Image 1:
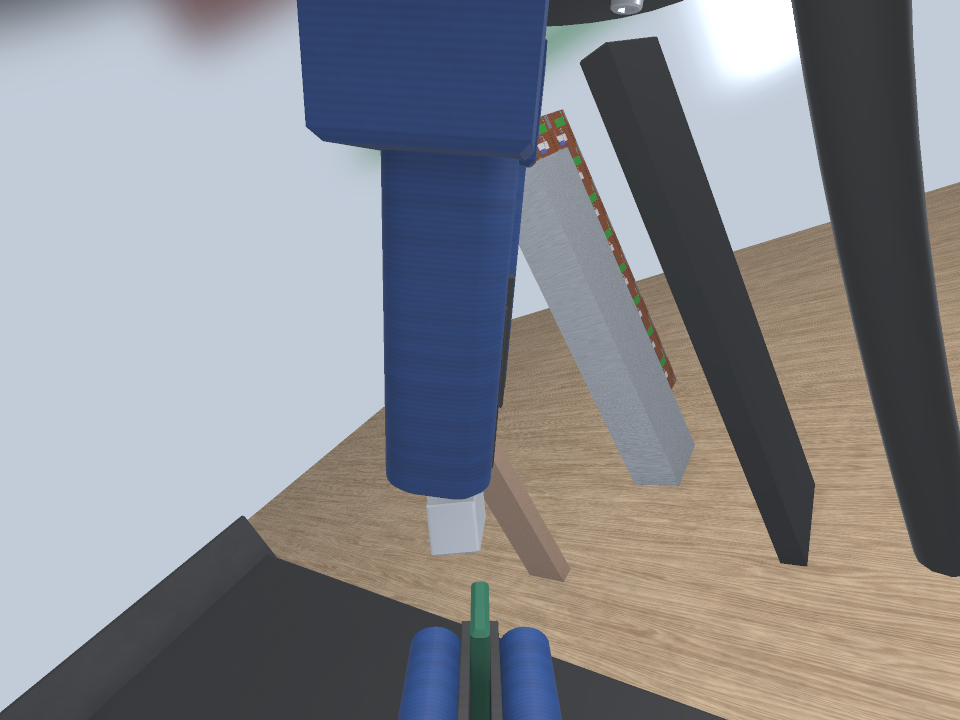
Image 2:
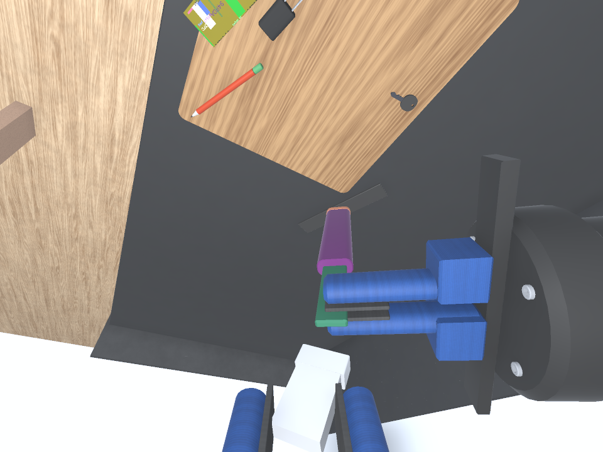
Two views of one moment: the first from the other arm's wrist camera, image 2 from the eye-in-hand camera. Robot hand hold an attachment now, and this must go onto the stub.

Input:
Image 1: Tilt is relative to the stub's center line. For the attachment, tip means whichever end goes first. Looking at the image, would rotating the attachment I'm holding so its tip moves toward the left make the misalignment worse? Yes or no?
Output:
No

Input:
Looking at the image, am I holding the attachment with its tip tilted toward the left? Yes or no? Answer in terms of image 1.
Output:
No

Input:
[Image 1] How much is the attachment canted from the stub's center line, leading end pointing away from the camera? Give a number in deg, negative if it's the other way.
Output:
-15

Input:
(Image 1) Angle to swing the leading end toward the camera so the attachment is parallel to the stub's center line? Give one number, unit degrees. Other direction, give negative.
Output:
-15

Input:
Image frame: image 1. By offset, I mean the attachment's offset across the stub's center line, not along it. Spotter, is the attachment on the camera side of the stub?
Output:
No

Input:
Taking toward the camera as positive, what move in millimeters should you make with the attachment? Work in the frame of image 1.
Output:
1.6 mm

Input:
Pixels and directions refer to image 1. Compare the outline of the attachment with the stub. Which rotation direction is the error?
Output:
Clockwise

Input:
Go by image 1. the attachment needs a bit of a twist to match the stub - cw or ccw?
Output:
ccw

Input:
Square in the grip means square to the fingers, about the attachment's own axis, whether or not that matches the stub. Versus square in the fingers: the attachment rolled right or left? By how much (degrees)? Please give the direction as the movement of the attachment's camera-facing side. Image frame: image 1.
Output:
Right, 6°
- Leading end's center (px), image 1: [461, 534]
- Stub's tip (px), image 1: [479, 603]
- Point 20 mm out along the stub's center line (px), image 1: [479, 509]
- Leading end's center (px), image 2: [326, 356]
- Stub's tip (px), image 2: [331, 324]
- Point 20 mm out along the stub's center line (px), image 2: [328, 362]
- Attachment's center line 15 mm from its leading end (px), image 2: [312, 392]
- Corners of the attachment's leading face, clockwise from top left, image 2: [302, 342], [349, 355], [350, 370], [305, 357]
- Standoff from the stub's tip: 13.7 mm
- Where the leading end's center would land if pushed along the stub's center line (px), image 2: [328, 331]
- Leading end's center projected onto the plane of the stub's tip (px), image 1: [462, 597]

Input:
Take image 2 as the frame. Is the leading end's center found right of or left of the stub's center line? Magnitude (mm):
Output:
Left, 1.0 mm

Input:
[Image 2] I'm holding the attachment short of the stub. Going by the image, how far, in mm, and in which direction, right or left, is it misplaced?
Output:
1.0 mm, left
